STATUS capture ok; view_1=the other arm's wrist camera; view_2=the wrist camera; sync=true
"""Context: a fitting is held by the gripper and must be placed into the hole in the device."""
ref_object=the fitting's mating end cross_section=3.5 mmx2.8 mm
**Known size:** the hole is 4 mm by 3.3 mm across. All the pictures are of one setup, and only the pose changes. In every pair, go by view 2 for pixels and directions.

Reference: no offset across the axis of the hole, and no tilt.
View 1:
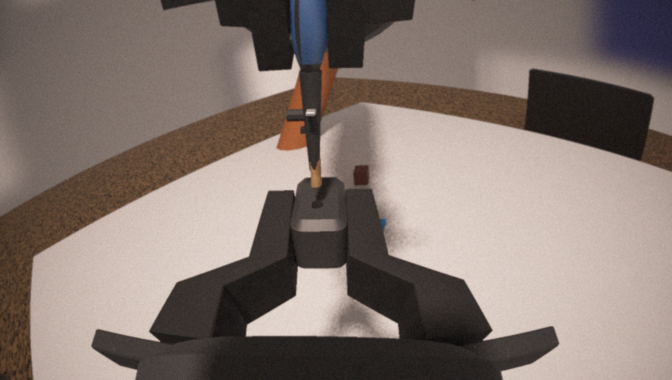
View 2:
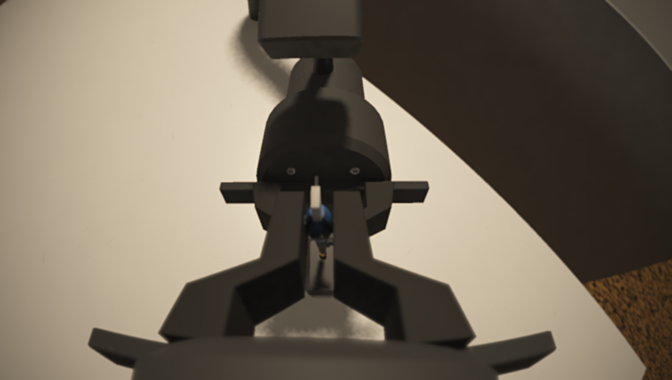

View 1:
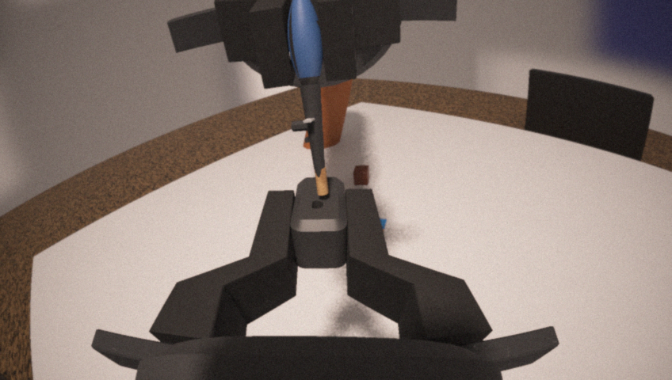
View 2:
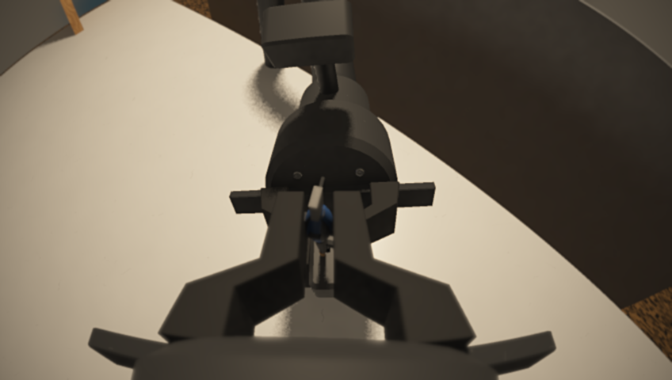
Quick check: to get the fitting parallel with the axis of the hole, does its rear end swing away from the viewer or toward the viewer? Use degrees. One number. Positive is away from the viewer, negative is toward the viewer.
11.7
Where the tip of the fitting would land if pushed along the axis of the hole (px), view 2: (323,254)

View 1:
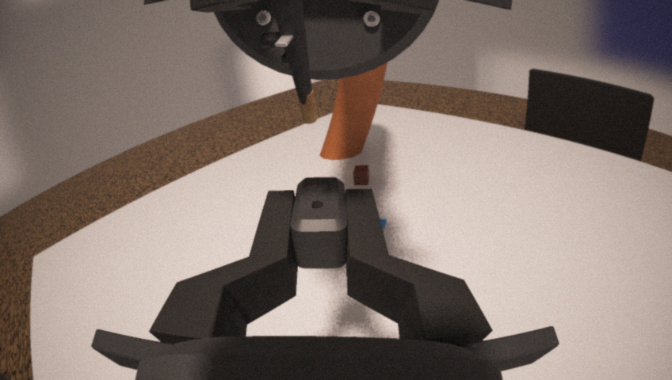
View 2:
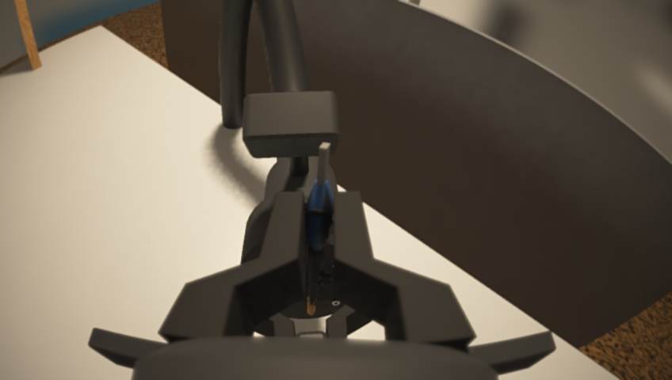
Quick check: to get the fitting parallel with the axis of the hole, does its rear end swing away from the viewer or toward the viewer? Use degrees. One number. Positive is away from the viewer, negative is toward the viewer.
-22.6
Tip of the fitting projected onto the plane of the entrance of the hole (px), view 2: (312,333)

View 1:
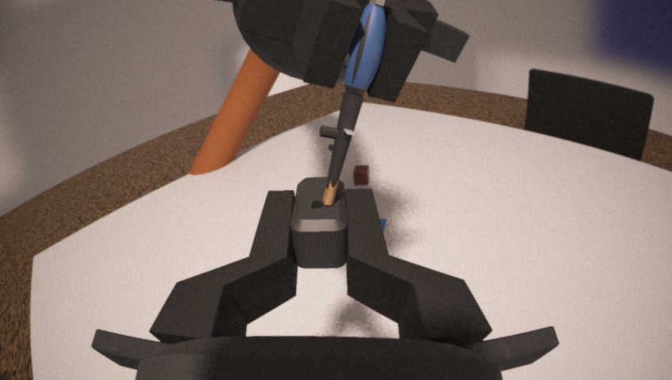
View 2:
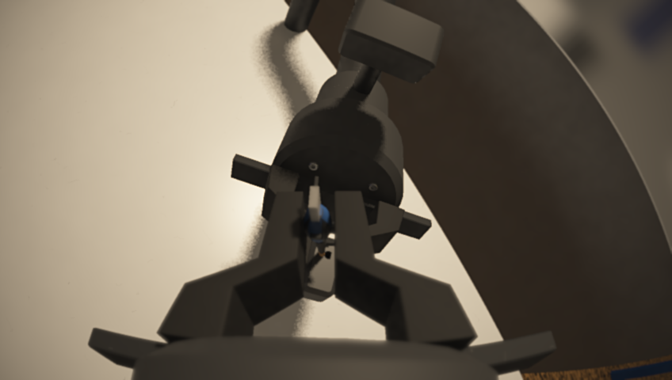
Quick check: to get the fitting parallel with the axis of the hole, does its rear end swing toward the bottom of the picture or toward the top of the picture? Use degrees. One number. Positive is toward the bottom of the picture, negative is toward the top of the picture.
-5.7
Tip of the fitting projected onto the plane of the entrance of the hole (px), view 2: (322,253)

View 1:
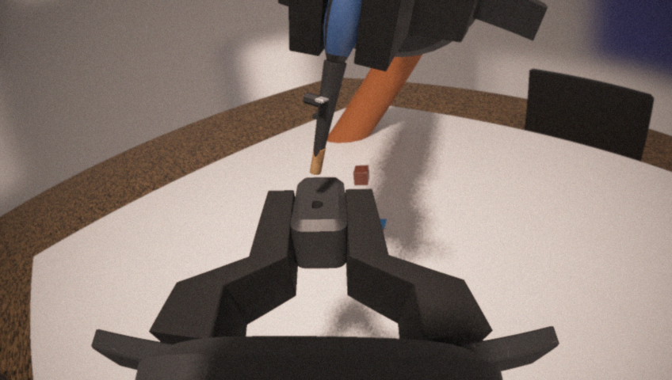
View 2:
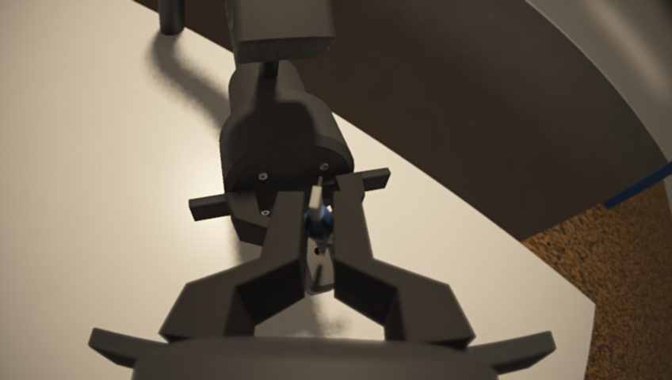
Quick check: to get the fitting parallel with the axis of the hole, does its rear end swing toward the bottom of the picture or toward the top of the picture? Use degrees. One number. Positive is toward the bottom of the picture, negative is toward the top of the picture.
-2.5
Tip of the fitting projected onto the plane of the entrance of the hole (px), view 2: (320,257)
